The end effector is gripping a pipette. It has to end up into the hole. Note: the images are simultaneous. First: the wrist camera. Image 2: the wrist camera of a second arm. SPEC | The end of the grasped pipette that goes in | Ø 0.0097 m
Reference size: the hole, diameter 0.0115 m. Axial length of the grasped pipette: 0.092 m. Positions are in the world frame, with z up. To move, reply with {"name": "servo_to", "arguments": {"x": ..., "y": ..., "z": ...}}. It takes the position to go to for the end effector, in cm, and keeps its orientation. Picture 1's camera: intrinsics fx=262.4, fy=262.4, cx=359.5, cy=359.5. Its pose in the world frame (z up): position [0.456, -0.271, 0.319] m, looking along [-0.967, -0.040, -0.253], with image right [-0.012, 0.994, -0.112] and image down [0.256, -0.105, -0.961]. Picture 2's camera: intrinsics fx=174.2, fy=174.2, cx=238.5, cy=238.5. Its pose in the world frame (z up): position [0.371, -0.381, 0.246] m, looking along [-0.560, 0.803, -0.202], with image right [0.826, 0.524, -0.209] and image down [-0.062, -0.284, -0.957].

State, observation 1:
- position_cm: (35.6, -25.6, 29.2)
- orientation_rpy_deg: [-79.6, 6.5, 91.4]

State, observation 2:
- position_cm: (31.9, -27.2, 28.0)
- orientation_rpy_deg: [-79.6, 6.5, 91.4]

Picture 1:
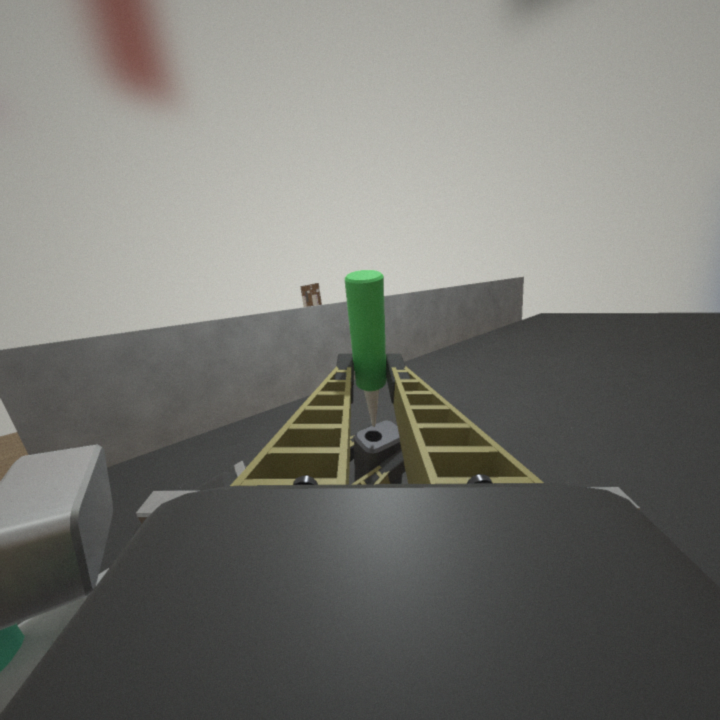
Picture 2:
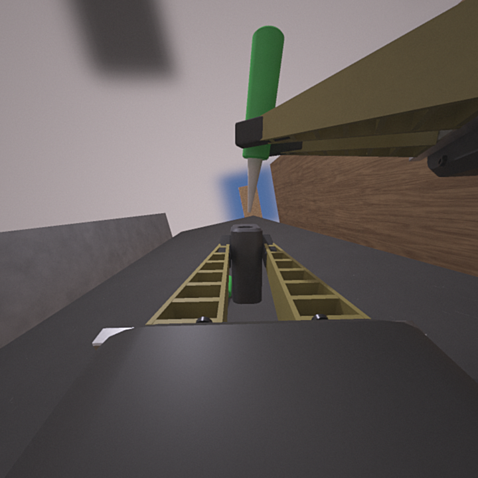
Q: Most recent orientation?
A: [-79.6, 6.5, 91.4]
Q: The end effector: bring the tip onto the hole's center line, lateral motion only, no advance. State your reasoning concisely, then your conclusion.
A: Now at (31.9, -27.2, 28.0)
Move by (-0.3, 0.0, 0.1)
x: 31.9 - 0.3 = 31.6
y: -27.2 + 0.0 = -27.2
z: 28.0 + 0.1 = 28.1
Answer: {"name": "servo_to", "arguments": {"x": 31.6, "y": -27.2, "z": 28.1}}
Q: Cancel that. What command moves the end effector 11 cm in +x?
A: {"name": "servo_to", "arguments": {"x": 42.9, "y": -27.2, "z": 28.0}}
